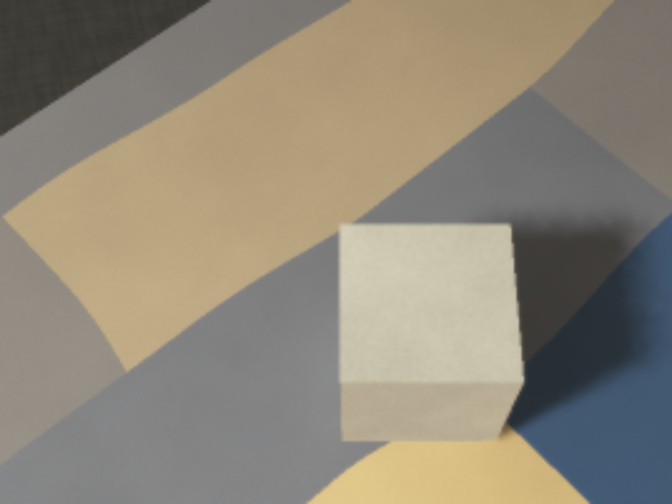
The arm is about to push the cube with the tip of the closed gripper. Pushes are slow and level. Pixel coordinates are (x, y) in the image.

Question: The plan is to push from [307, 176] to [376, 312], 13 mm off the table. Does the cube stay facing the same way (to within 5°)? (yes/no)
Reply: no
